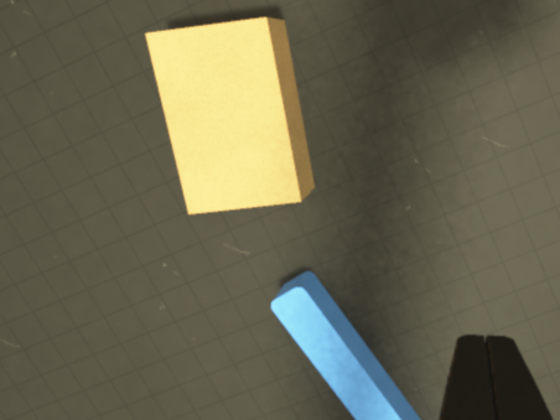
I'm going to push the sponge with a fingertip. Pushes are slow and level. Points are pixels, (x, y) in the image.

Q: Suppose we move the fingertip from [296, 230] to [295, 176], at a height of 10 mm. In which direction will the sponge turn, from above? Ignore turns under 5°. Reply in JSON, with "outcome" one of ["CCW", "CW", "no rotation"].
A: {"outcome": "CCW"}
